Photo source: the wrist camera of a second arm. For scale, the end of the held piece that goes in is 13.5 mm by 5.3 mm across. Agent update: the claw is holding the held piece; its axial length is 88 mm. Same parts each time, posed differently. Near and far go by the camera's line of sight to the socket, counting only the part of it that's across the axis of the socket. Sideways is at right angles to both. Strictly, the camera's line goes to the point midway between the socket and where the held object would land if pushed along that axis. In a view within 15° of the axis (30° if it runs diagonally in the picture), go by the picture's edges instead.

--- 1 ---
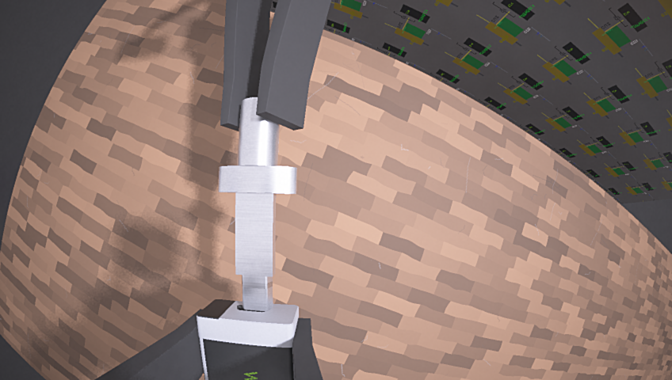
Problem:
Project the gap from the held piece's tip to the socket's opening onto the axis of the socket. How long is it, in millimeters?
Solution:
0.2 mm

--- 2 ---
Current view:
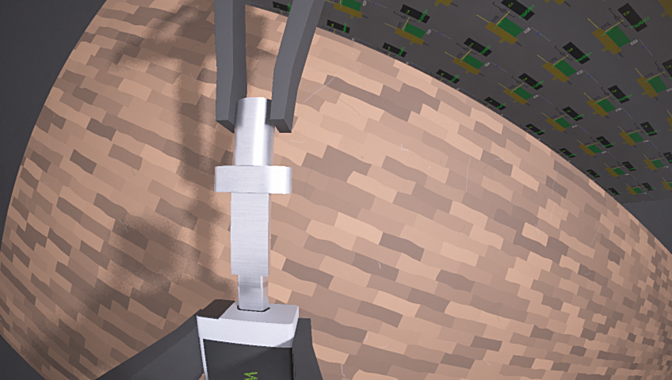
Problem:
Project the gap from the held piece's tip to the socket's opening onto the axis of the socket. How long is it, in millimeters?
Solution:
0.1 mm

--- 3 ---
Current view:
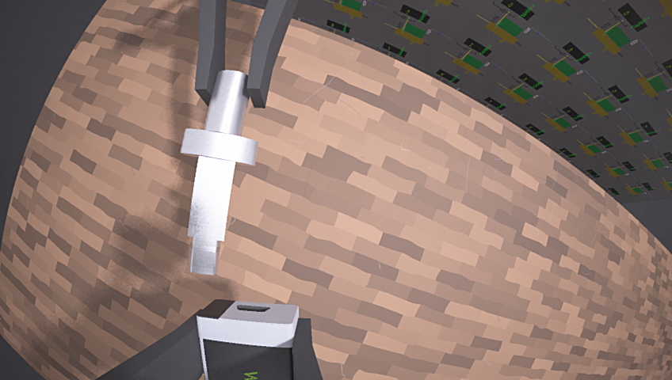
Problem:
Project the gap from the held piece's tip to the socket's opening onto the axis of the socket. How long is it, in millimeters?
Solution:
14.5 mm

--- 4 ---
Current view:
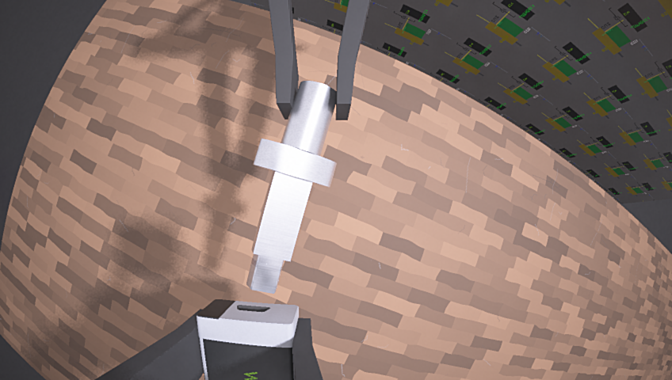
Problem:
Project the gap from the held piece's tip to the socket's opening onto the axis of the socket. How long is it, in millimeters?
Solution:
8.9 mm

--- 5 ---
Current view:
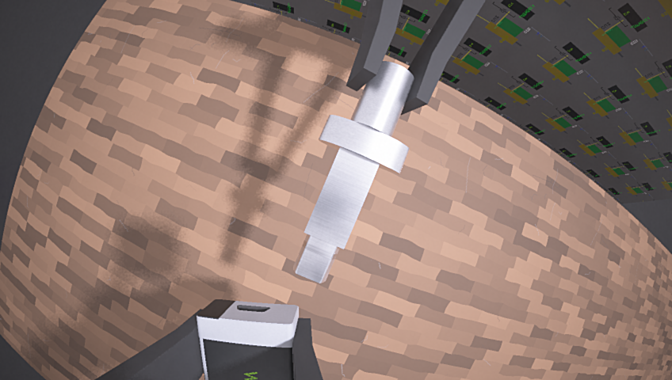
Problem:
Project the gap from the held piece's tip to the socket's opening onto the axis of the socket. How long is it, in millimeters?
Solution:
17.8 mm

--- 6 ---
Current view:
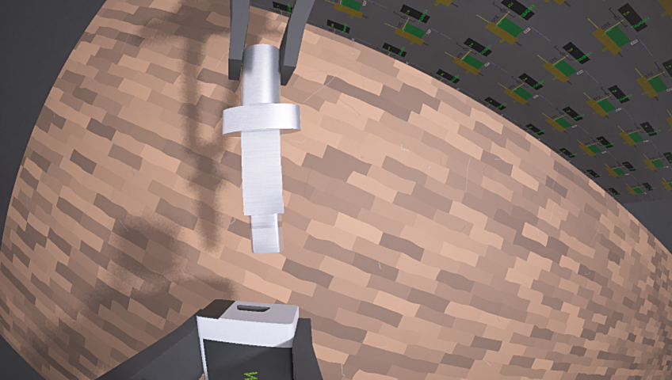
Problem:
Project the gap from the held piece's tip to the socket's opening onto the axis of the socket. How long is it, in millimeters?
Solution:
25.4 mm

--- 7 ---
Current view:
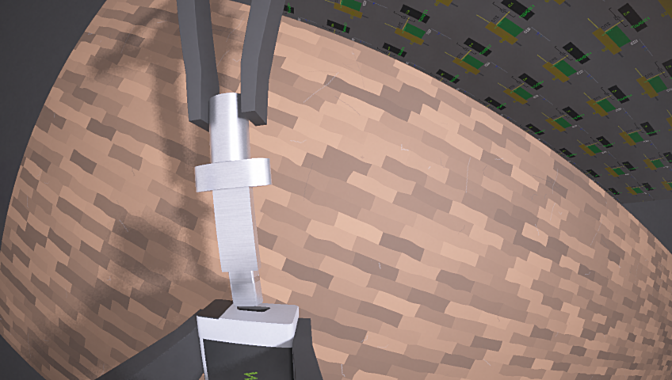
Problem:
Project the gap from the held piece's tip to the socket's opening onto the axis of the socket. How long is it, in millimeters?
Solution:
2.0 mm

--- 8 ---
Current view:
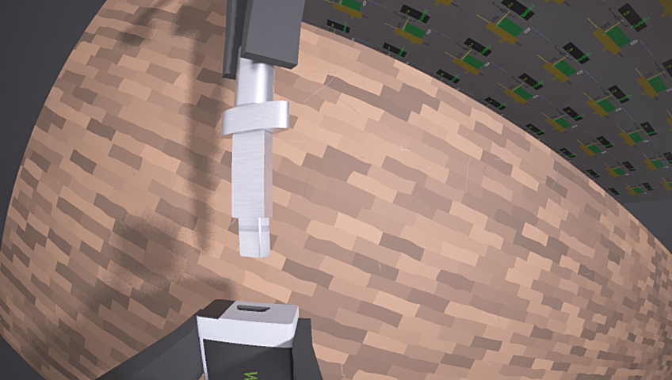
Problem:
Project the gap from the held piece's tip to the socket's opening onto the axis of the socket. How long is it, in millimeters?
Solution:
24.1 mm
